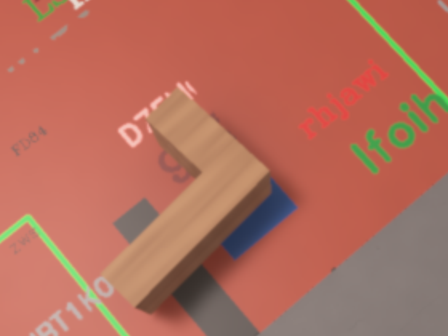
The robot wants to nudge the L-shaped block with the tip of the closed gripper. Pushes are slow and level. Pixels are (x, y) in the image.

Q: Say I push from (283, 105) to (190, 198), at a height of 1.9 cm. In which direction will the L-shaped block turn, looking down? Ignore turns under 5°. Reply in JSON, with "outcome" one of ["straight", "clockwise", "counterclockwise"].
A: {"outcome": "straight"}
